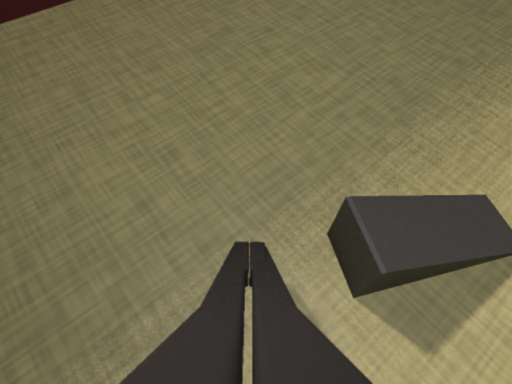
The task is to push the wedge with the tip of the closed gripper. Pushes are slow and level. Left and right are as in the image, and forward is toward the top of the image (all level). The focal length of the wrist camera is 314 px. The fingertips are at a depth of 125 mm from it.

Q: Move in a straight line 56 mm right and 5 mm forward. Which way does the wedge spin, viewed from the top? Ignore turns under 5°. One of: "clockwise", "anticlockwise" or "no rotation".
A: no rotation

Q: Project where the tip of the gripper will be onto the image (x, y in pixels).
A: (387, 239)

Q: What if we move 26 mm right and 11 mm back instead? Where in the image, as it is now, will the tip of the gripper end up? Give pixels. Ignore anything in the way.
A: (318, 277)

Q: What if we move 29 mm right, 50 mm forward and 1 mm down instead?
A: (310, 153)

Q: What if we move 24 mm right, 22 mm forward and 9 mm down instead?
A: (302, 211)

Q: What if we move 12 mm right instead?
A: (279, 250)

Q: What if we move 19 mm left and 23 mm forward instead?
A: (205, 199)
